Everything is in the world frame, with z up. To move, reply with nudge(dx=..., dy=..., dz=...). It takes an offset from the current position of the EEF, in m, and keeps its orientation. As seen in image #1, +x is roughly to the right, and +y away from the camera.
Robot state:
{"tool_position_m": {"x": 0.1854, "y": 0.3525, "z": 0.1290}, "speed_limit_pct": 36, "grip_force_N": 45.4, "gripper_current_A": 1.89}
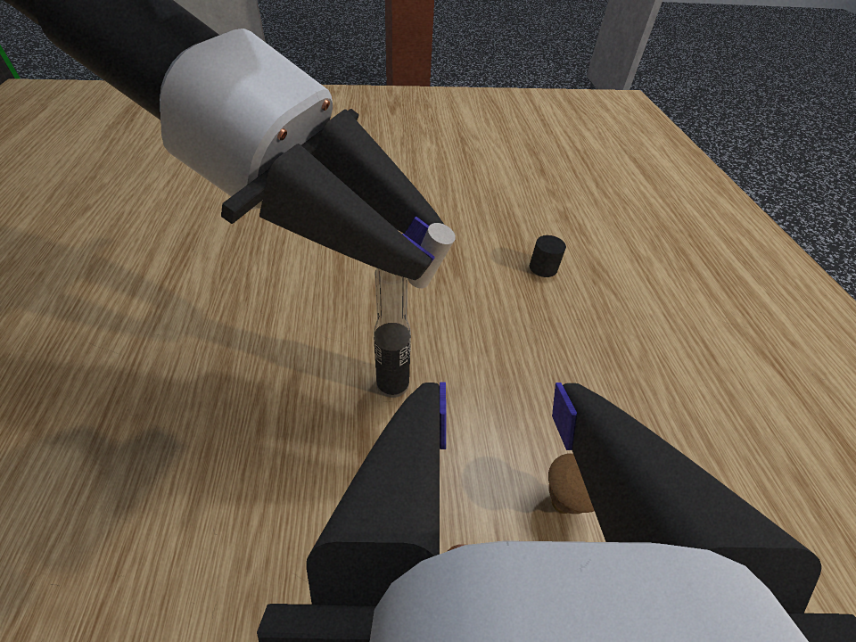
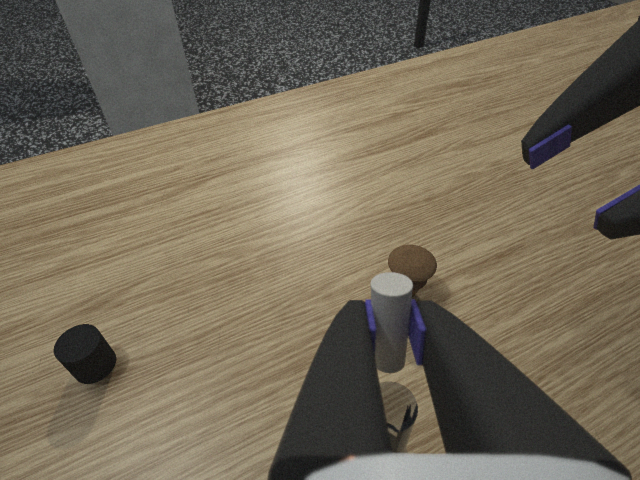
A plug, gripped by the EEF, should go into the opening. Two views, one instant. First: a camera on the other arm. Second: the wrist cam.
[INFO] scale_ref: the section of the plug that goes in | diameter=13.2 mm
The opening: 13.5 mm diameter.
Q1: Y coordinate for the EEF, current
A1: 0.3525 m
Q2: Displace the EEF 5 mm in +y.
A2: nudge(dx=0.0000, dy=0.0050, dz=0.0000)
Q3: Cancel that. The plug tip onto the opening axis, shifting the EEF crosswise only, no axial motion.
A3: nudge(dx=-0.0149, dy=0.0062, dz=0.0000)
